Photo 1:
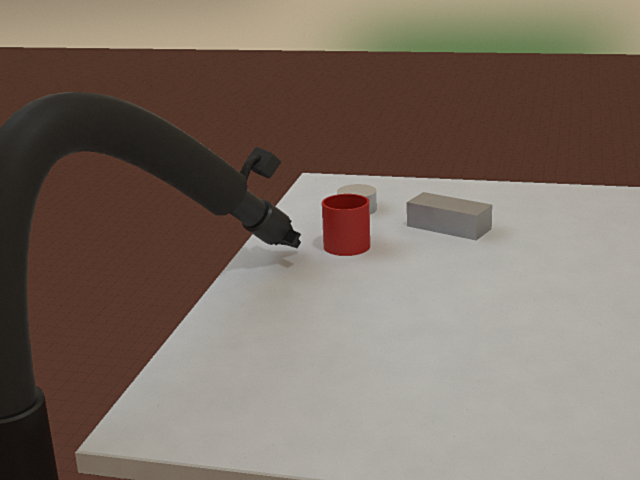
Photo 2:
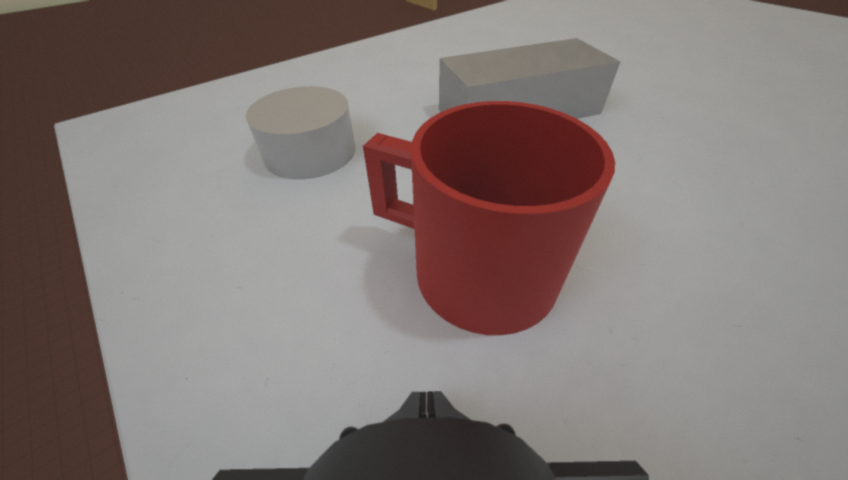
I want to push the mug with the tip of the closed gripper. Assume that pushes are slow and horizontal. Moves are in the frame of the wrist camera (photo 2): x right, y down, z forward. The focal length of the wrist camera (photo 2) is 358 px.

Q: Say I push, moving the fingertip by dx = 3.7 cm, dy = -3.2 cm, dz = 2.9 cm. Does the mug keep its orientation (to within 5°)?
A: No.

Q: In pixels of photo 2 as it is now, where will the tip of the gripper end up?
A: [509, 305]
